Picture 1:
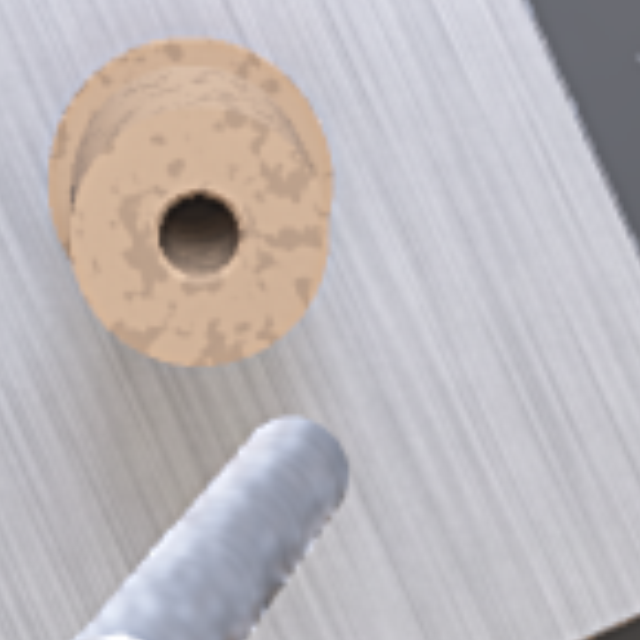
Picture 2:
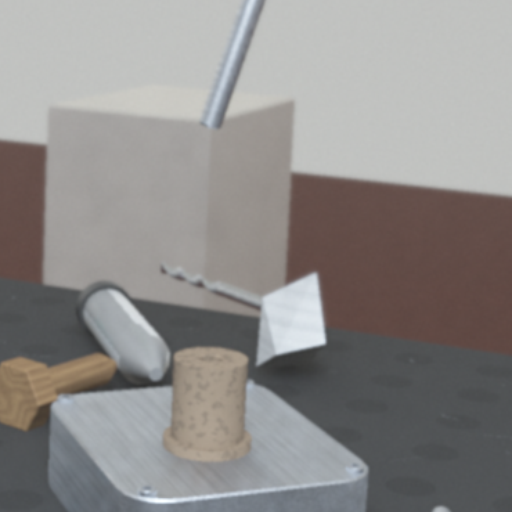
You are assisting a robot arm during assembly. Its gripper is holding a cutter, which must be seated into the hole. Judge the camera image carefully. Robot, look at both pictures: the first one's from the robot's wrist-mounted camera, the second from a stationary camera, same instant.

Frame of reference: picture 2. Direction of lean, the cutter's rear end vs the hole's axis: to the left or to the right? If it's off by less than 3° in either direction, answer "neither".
Right
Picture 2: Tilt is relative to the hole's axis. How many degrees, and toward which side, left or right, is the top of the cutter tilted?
17 degrees, right
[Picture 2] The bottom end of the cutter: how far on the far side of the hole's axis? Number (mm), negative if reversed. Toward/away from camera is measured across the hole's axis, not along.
0
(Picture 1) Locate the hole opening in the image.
(199, 236)
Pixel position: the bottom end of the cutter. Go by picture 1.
(298, 468)
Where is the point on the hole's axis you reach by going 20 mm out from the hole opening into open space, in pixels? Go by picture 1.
(209, 298)
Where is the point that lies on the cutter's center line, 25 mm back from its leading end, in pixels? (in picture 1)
(178, 621)
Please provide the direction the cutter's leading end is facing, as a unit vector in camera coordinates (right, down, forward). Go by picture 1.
[0.29, -0.02, 0.96]
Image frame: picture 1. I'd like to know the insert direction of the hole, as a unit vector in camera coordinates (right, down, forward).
[0.01, -0.01, 1.00]
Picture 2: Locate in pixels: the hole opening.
(210, 358)
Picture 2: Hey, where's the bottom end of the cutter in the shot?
(209, 126)
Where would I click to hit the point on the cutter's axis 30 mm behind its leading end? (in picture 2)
(248, 14)
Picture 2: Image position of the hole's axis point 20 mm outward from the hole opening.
(214, 283)
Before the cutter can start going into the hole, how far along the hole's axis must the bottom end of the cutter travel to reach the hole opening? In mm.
61 mm
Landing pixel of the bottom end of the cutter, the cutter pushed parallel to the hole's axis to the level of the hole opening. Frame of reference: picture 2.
(198, 357)
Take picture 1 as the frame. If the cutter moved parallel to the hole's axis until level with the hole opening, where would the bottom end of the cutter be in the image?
(242, 234)
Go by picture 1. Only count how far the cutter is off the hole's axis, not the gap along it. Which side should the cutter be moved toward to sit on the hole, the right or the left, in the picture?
left
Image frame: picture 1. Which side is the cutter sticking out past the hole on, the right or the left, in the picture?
right
